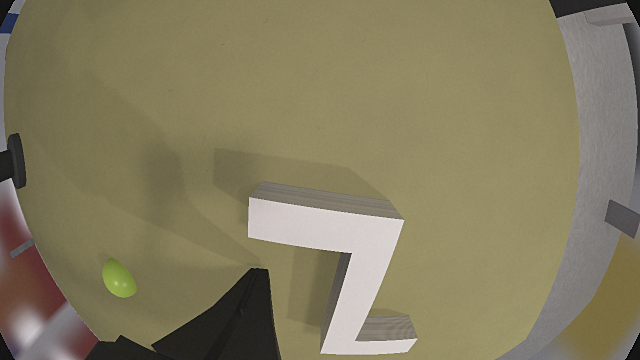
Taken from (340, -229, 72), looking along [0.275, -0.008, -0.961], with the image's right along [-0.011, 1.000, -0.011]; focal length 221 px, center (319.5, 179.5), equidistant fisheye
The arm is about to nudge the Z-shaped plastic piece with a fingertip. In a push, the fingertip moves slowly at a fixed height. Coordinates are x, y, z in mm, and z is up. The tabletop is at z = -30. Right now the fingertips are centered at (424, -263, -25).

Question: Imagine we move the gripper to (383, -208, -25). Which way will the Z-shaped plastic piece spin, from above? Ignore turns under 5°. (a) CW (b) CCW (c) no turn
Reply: a
